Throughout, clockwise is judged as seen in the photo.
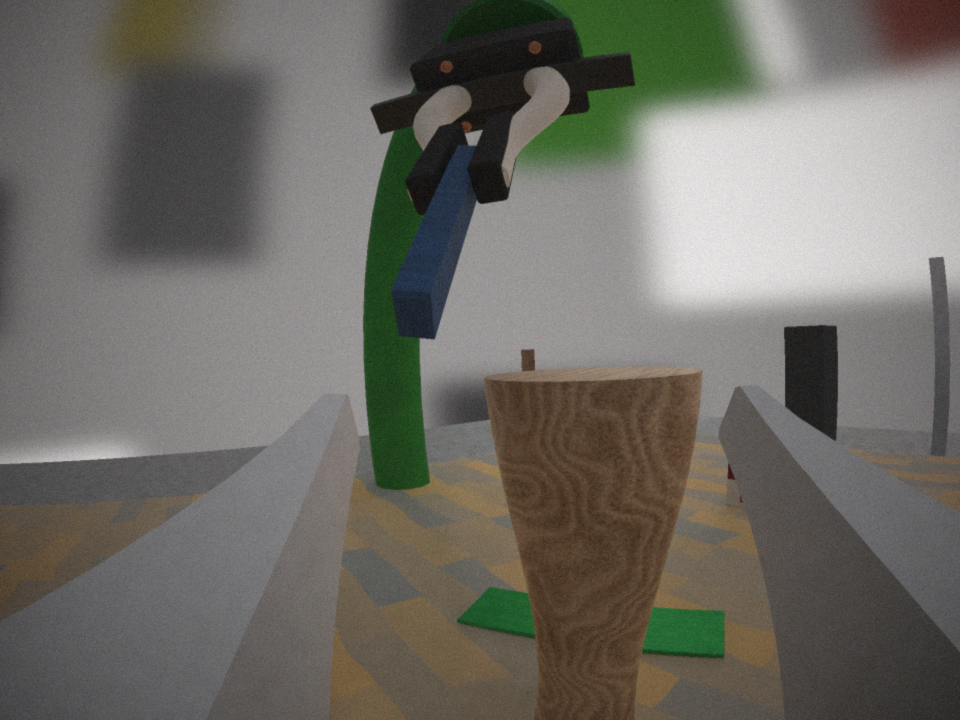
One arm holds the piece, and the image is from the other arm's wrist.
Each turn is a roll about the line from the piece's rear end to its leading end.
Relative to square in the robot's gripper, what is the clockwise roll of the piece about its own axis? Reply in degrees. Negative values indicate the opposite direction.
15
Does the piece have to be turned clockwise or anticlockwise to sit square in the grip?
Anticlockwise
